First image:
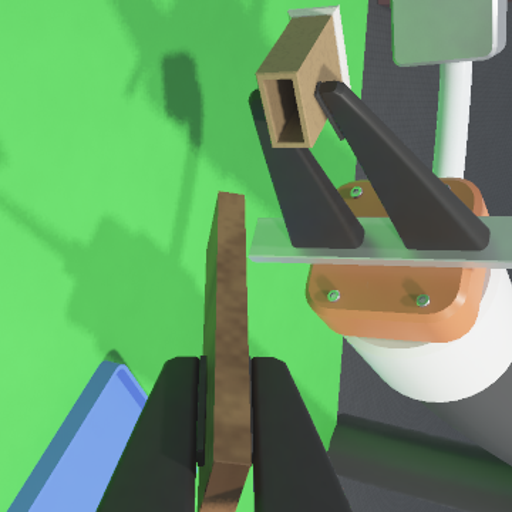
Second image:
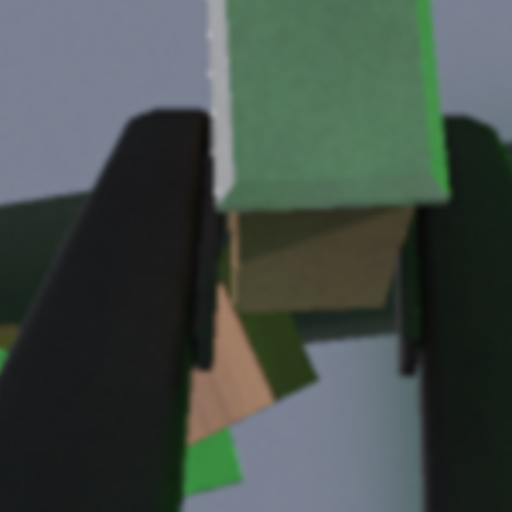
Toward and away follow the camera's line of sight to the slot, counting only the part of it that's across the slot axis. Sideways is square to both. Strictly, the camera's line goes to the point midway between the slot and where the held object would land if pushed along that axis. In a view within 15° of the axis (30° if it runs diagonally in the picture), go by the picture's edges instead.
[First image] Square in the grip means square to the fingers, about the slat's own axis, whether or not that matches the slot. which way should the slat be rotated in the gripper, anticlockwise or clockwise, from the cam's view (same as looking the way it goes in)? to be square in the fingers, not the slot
anticlockwise
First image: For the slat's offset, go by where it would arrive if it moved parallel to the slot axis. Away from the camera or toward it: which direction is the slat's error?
Toward the camera.
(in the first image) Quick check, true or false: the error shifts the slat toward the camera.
True
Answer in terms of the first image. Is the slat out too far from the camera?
No
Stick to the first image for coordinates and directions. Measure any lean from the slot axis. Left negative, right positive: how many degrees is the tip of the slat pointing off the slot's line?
-17°
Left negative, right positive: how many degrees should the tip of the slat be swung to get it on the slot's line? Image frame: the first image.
17°
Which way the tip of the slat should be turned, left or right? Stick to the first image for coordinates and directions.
It should be turned to the right.
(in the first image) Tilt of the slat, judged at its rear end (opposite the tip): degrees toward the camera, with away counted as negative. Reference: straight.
14°
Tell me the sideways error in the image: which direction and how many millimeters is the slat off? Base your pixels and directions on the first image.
Right, 1.3 mm
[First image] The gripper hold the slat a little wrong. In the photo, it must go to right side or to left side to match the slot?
Left side
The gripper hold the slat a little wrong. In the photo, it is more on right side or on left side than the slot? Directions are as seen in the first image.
Right side
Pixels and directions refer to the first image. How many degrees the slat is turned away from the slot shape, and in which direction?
24° clockwise
